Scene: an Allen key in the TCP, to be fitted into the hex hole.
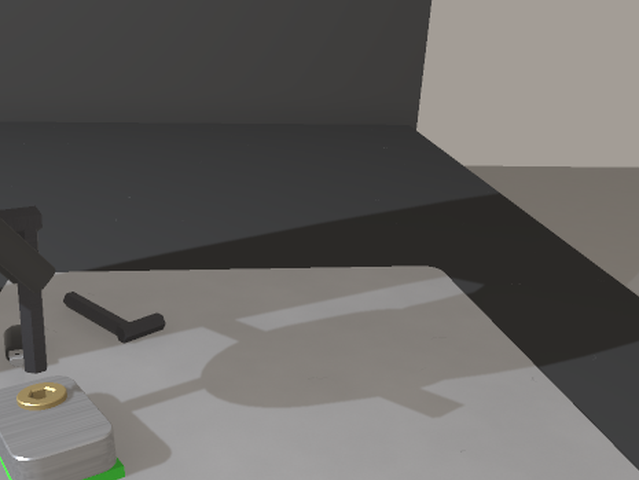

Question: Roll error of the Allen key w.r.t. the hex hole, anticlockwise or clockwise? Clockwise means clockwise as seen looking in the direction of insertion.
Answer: anticlockwise

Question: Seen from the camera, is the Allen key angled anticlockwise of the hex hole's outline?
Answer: Yes

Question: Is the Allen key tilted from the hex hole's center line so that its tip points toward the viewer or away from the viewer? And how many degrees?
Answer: 0°

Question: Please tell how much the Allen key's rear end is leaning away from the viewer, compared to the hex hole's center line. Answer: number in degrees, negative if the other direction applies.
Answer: 0

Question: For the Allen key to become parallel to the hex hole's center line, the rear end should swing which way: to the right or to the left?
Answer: left
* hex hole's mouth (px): (41,392)
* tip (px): (36,369)
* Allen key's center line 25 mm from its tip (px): (31,309)
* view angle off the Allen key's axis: 66°
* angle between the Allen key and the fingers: 43°
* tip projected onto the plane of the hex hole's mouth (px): (39,393)
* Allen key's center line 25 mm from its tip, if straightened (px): (27,310)
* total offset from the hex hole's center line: 0.8 mm
